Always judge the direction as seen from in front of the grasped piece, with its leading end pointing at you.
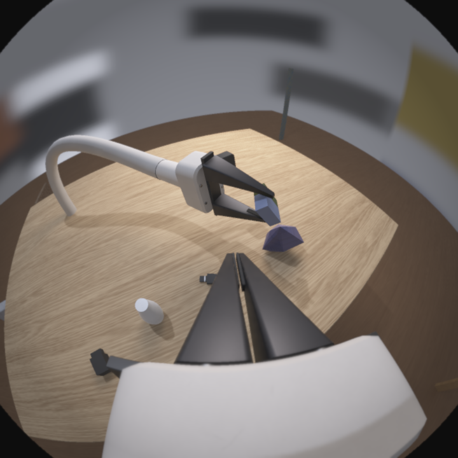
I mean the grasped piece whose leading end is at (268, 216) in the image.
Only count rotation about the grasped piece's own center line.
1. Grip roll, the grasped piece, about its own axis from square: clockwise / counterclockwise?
counterclockwise
